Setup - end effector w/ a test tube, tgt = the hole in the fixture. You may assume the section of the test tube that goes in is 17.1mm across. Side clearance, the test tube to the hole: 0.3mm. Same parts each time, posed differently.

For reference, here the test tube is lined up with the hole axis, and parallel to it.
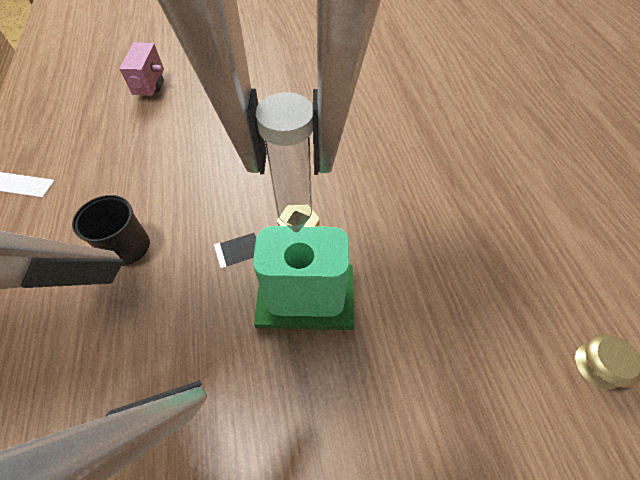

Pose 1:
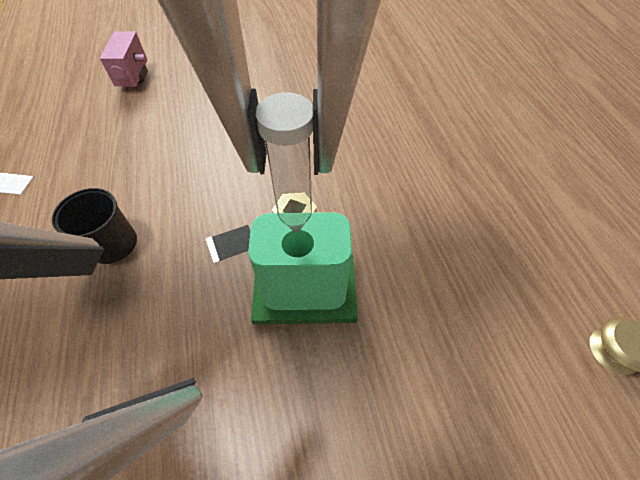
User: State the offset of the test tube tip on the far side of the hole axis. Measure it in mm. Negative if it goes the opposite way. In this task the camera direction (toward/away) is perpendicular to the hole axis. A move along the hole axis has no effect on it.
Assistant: 2
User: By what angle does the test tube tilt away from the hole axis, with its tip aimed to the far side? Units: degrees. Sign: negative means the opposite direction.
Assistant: 0
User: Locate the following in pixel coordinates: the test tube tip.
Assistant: x=296, y=229

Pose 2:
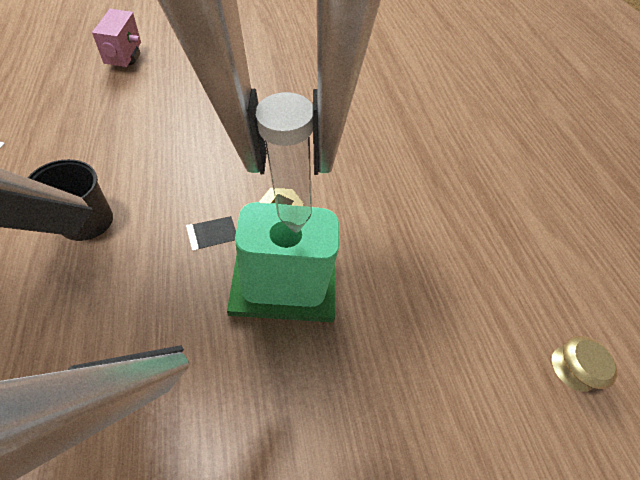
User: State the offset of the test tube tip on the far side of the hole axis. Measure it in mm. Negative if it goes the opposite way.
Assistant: -2
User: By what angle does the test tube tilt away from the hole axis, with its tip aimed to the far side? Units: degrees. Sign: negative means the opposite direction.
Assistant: 2
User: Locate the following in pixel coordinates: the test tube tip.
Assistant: x=296, y=229

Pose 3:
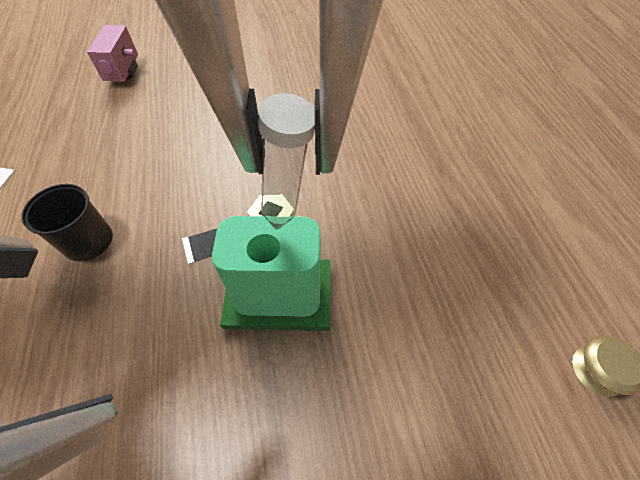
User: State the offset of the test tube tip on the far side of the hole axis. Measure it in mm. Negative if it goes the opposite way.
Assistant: 8
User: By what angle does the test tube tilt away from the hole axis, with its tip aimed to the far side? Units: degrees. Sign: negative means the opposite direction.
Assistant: 4
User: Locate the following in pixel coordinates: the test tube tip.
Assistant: x=277, y=226

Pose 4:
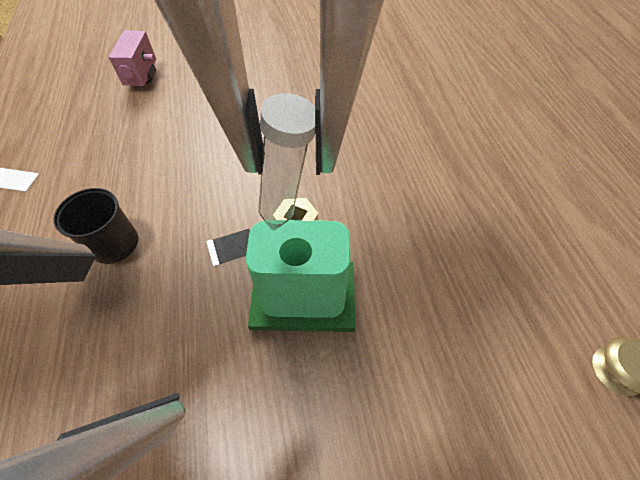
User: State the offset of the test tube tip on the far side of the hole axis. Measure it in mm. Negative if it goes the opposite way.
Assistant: 10
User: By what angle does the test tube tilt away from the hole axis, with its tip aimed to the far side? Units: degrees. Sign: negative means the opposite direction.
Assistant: 3
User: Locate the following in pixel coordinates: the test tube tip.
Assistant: x=273, y=227

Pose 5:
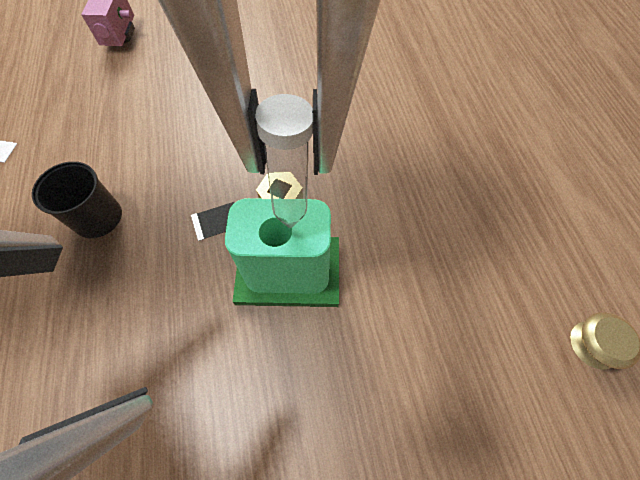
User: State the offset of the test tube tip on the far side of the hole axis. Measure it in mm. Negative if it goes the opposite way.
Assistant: 1
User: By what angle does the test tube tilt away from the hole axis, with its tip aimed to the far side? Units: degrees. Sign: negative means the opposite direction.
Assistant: -2
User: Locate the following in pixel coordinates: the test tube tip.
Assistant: x=290, y=224

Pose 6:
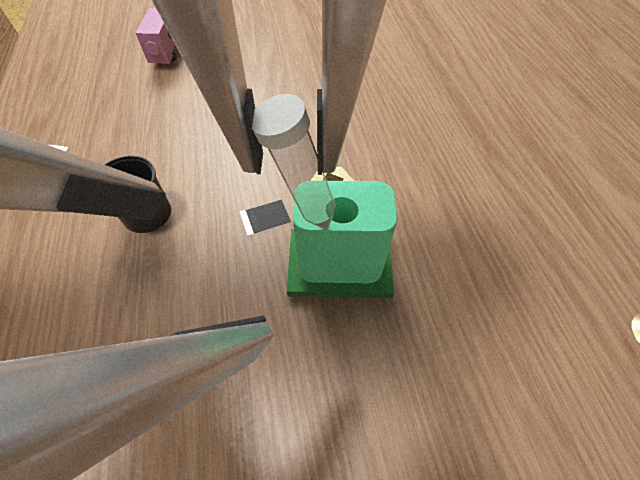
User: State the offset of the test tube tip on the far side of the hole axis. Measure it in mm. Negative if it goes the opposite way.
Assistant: -12
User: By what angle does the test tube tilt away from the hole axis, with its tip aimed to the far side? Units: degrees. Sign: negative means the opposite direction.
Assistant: 2
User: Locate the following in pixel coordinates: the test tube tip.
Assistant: x=325, y=225

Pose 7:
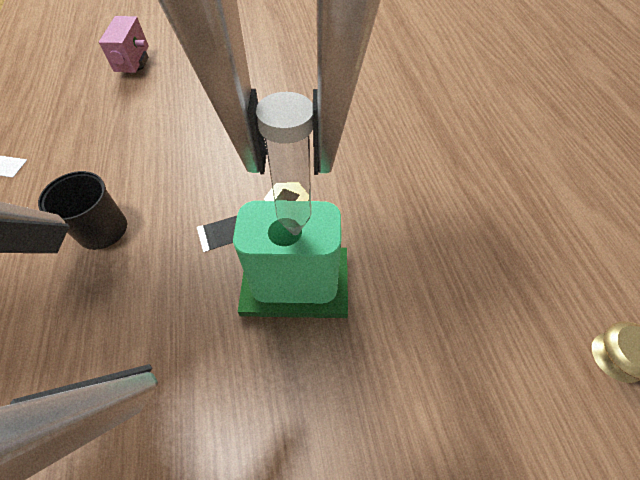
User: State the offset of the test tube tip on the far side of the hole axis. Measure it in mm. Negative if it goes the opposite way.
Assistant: -1
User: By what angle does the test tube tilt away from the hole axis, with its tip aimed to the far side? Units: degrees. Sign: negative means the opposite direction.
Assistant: -2
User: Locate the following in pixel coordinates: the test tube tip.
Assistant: x=295, y=231
